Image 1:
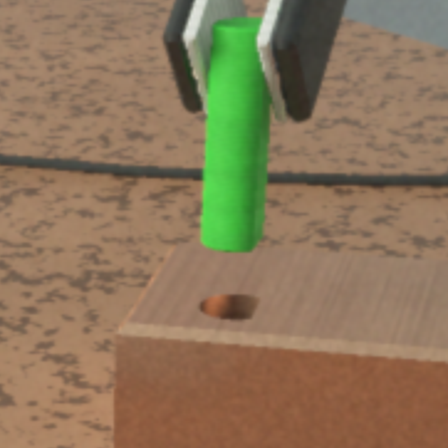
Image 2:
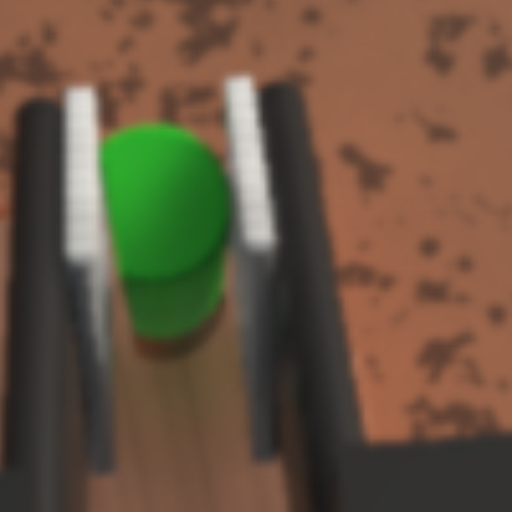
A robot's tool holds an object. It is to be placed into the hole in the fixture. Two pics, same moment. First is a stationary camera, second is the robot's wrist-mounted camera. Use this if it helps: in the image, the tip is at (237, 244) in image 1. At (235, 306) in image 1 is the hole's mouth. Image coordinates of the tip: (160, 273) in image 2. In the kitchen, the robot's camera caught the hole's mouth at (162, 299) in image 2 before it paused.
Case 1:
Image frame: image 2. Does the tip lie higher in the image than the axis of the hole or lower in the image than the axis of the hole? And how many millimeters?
0.1 mm higher

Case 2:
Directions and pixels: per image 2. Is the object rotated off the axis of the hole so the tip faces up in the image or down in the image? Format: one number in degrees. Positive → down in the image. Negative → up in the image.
-5

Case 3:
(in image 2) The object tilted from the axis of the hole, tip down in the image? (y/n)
no

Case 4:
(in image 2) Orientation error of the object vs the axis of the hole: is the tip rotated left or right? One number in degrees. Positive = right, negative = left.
-1

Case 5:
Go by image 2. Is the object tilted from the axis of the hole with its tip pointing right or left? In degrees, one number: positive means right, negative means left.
-1
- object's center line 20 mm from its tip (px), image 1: (244, 119)
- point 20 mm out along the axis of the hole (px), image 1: (240, 187)
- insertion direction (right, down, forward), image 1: [0.04, 0.89, 0.46]
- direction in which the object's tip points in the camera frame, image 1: [0.01, 0.92, 0.39]
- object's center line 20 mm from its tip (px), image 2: (156, 237)
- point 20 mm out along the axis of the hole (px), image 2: (156, 250)
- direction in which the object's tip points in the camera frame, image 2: [-0.04, 0.18, 0.98]
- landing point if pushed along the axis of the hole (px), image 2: (162, 298)
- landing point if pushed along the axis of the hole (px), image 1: (235, 307)
